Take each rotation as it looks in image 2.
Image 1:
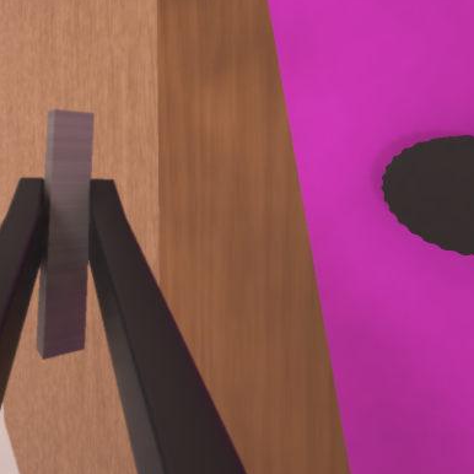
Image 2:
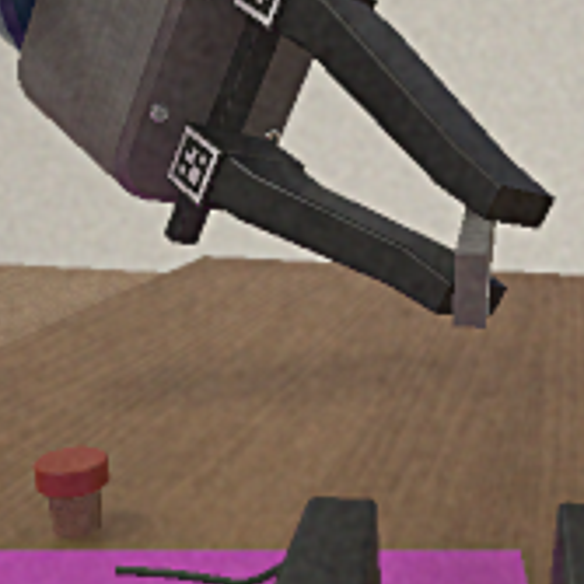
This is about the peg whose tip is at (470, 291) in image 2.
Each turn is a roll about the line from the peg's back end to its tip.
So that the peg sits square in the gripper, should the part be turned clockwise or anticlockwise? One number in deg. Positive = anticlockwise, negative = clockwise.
-25
